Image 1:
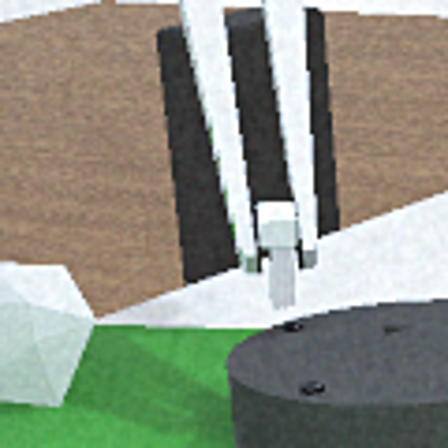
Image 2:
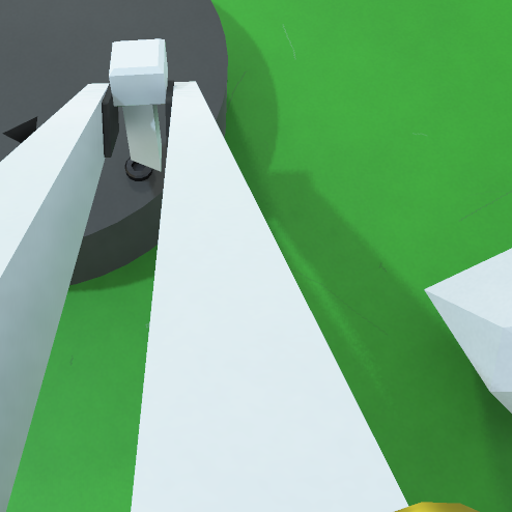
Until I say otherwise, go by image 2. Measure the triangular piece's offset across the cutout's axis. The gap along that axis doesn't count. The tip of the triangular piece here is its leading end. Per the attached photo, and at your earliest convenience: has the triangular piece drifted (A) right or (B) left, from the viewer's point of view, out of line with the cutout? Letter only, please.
A

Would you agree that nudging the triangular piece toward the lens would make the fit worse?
Yes

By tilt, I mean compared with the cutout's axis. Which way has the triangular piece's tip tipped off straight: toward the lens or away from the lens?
Toward the lens, by 13.8°.
